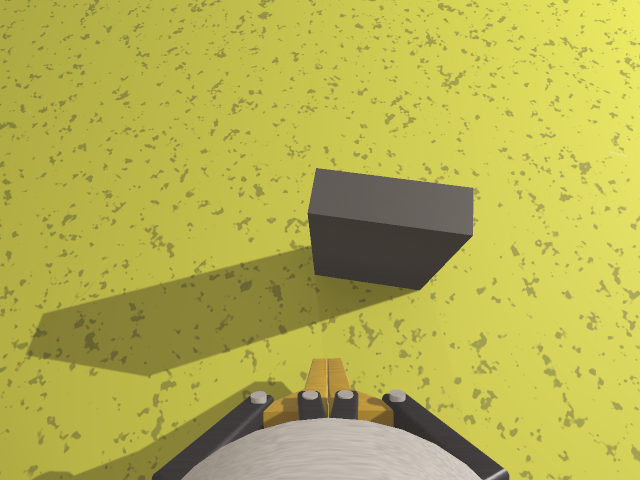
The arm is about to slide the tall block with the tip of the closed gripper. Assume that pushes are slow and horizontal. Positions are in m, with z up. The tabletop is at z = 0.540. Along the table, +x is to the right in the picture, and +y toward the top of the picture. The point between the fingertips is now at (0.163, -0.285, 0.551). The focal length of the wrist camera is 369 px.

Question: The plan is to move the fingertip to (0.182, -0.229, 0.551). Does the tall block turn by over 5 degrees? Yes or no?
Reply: Yes
